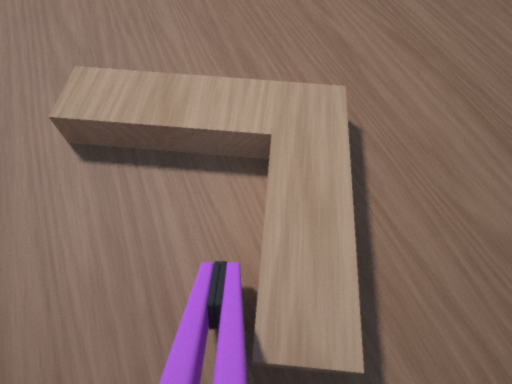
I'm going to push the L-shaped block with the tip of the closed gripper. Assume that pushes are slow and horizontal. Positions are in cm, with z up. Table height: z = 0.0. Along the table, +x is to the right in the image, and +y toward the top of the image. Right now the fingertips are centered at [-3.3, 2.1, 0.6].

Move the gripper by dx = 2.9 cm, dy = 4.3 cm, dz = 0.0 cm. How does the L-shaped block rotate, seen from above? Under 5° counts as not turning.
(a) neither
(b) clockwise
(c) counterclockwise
c

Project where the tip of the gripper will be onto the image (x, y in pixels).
[298, 167]
